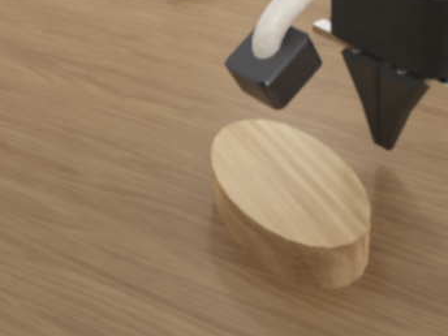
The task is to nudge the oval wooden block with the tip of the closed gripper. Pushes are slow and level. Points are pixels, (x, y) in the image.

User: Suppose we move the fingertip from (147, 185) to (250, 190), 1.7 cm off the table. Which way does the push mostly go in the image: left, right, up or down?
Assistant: right

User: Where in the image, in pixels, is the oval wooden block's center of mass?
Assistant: (287, 196)

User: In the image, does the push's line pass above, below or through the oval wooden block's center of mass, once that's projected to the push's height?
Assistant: Through it

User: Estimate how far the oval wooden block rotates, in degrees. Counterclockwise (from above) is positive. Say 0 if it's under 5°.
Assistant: 0
